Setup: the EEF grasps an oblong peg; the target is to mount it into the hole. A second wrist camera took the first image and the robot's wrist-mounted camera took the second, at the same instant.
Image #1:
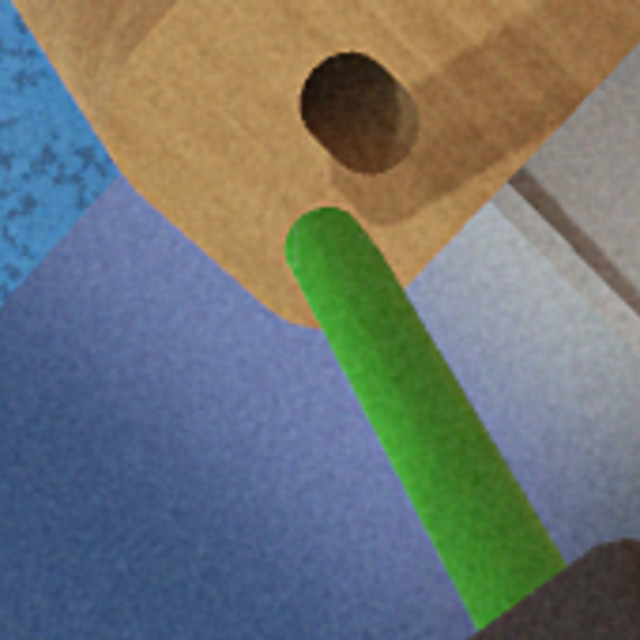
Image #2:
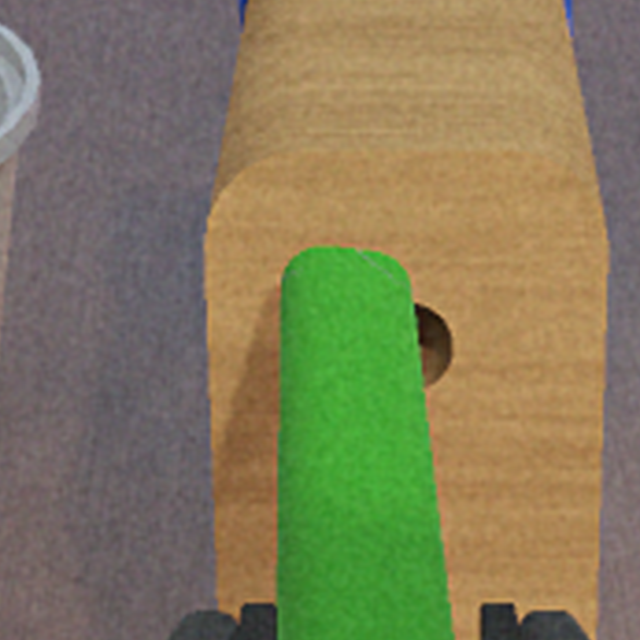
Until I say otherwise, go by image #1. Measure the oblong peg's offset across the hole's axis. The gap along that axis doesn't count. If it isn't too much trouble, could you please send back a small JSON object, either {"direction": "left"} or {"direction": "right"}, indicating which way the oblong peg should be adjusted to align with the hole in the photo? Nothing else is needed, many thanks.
{"direction": "right"}
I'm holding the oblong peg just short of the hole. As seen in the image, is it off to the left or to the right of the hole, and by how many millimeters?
To the left, 3.6 mm
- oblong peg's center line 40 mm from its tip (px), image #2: (363, 602)
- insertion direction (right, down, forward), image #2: [0.00, -0.42, 0.91]
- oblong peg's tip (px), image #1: (335, 259)
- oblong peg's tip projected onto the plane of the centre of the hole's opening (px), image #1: (303, 218)
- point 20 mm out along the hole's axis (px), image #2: (380, 501)
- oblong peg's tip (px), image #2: (346, 287)
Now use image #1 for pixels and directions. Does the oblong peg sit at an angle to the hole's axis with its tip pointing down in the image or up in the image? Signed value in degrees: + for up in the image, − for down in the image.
+1
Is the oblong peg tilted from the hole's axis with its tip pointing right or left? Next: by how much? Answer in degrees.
right, 4 deg
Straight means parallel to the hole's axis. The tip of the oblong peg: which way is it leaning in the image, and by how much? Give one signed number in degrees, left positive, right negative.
-4°
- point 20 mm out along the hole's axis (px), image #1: (462, 230)
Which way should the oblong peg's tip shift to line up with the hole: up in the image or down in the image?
up
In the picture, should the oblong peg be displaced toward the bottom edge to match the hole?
No
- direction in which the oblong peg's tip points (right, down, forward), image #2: [-0.04, -0.37, 0.93]
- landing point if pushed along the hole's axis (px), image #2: (348, 240)
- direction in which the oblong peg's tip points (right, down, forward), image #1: [-0.22, -0.57, 0.79]
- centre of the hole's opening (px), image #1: (359, 114)
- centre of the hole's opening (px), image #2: (383, 347)
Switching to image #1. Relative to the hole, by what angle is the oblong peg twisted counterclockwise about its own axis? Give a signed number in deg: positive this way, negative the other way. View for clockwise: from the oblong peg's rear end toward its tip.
-8
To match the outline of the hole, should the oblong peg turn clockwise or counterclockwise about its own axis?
counterclockwise
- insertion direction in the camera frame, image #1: [-0.28, -0.55, 0.78]
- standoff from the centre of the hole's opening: 7.1 mm
